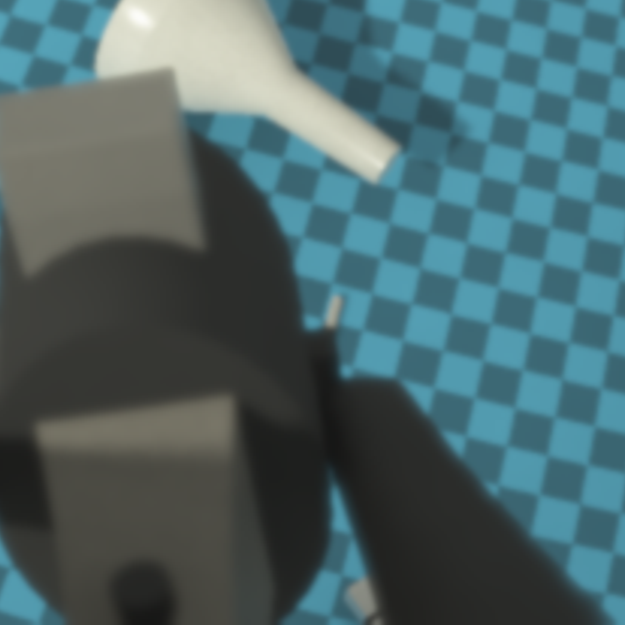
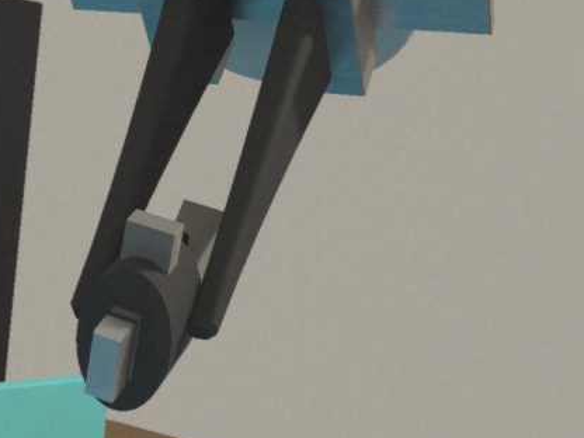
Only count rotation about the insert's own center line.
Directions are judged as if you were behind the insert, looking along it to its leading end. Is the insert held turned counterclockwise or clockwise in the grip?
Counterclockwise
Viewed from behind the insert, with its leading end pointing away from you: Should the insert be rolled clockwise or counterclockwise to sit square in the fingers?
Clockwise
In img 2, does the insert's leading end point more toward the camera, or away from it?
Toward
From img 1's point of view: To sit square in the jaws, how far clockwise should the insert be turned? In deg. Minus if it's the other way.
12
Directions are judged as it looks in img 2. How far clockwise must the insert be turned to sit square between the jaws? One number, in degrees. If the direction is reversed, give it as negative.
-12
